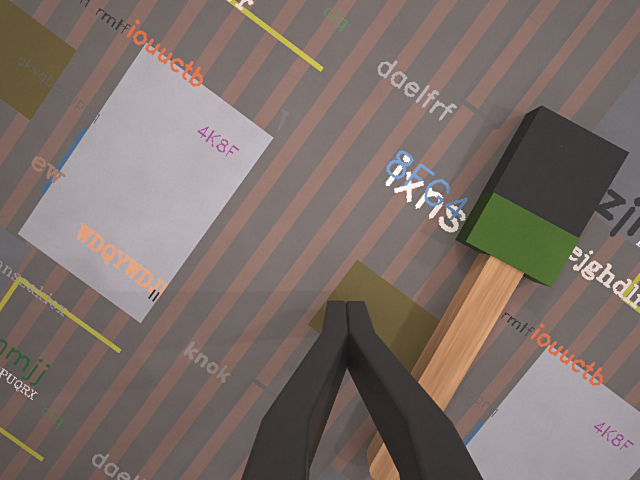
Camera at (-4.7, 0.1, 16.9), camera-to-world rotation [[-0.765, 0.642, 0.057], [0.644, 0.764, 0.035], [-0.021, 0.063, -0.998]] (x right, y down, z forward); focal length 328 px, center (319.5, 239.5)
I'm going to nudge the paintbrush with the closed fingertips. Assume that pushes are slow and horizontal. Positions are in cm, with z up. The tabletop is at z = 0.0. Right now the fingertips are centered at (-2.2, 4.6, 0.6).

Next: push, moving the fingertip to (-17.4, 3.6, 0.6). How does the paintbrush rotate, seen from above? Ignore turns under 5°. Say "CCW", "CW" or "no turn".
CW
